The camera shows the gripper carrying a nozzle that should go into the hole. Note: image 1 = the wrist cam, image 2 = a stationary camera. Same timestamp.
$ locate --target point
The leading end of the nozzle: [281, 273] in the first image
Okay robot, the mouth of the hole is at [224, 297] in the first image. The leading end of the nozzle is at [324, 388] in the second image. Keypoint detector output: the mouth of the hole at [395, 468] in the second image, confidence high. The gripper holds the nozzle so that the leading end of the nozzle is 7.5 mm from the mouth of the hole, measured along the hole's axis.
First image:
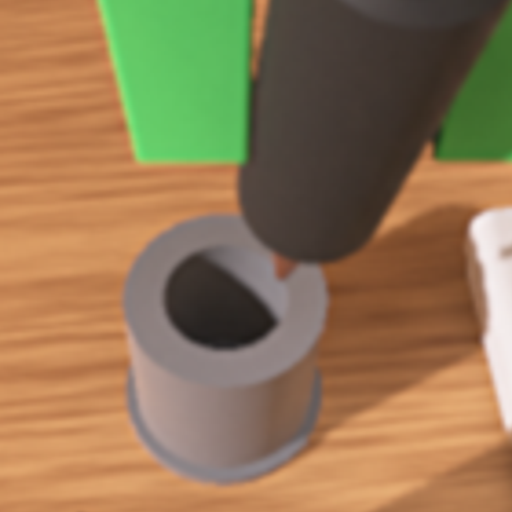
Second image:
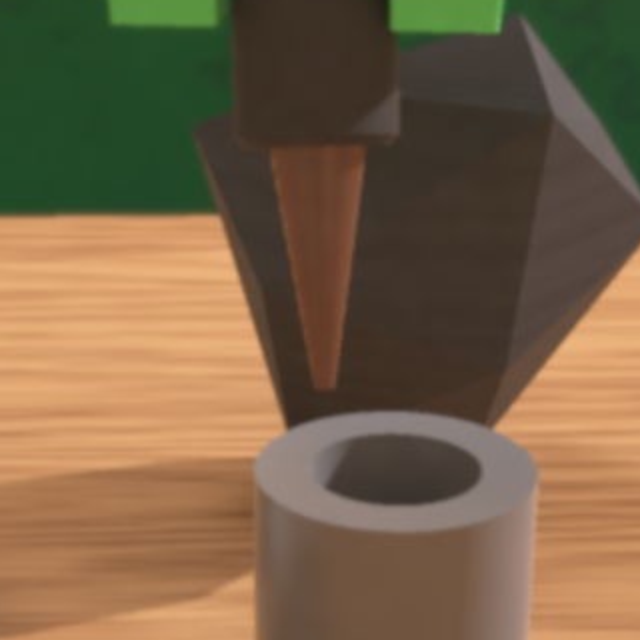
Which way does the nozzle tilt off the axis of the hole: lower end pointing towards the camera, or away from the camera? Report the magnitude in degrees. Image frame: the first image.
17 degrees away
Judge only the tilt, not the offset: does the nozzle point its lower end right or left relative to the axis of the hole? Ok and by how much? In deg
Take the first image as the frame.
5 degrees left
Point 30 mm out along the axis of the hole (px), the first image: [226, 123]
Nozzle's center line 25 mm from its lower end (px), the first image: [313, 185]
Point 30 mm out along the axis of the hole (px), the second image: [404, 177]
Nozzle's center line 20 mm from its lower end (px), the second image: [318, 184]
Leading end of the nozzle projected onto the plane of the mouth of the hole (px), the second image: [323, 457]
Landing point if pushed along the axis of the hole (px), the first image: [278, 308]
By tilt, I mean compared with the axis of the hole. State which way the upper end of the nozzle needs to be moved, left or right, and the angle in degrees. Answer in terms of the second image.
Right, 3 degrees
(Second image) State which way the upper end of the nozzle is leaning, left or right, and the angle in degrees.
Left, 3 degrees
